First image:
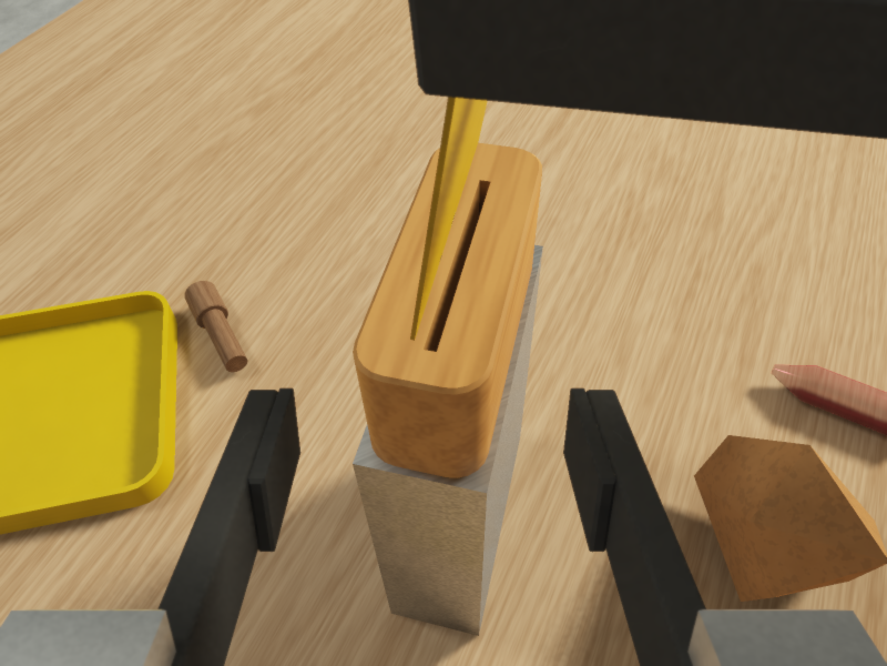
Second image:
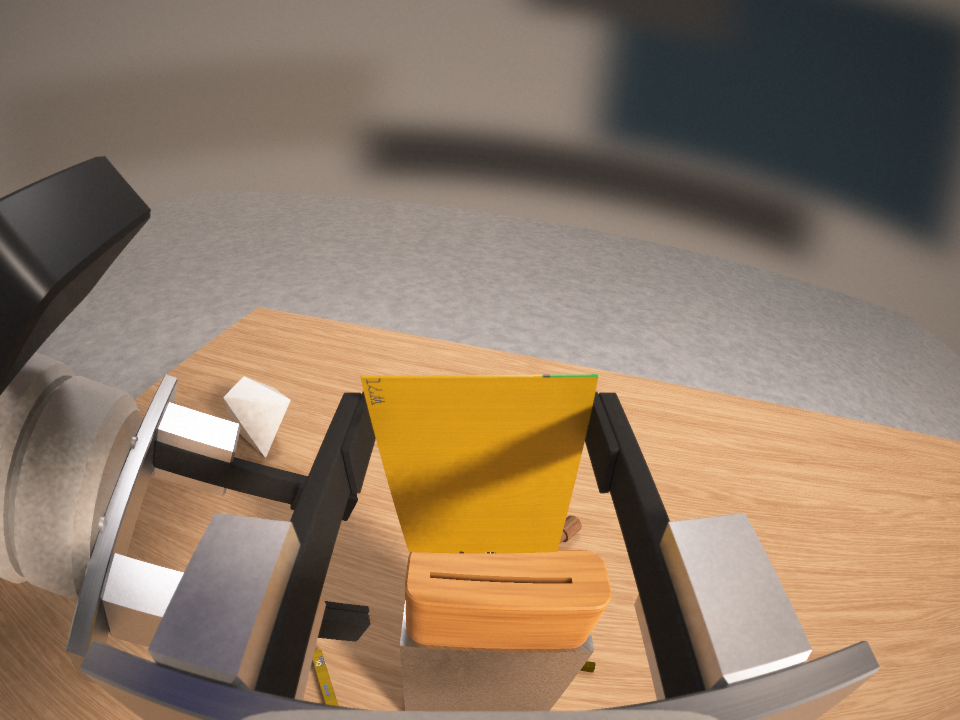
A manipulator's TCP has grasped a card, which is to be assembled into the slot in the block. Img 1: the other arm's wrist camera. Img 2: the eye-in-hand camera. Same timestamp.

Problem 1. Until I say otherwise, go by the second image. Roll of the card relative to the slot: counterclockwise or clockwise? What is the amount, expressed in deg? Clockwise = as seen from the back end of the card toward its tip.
0°

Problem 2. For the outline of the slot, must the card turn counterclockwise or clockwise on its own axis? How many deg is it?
0°

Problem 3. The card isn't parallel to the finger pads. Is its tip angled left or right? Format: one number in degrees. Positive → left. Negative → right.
-1

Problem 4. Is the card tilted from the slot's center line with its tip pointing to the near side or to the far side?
Far side

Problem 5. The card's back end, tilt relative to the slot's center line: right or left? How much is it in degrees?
5° left

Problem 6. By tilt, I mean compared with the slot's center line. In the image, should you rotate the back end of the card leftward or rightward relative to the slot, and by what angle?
Rightward, 5°
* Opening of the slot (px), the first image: [460, 257]
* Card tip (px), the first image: [447, 231]
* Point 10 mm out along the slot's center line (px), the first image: [460, 225]
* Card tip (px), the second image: [482, 552]
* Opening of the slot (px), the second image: [502, 579]
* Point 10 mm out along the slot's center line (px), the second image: [505, 565]
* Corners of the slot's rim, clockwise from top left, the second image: [430, 571], [571, 577], [572, 583], [429, 577]
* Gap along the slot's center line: 16.5 mm
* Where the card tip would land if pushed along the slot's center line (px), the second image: [478, 577]
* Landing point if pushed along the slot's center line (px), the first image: [448, 286]
